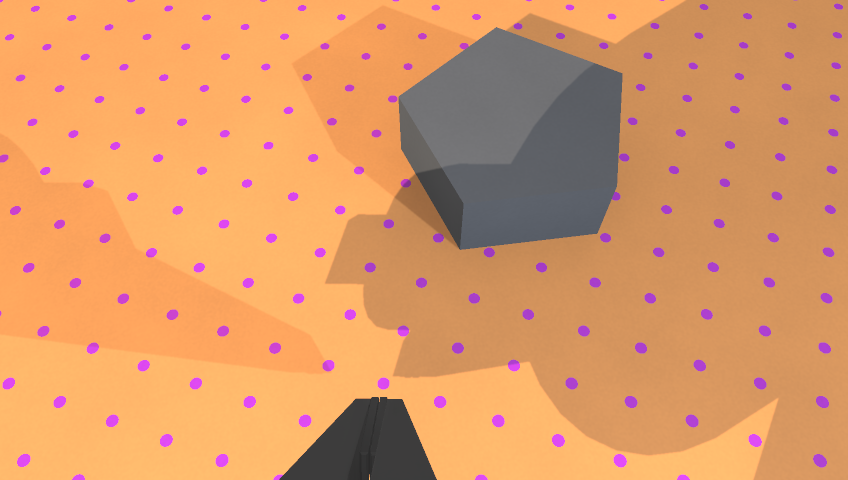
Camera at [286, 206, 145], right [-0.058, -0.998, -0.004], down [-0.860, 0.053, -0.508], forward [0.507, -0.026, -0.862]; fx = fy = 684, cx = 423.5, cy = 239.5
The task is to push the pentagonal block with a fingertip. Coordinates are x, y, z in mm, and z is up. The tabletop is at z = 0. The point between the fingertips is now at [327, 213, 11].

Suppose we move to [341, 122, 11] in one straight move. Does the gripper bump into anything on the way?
No

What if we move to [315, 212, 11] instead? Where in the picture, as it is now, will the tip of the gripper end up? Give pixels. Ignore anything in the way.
[384, 470]
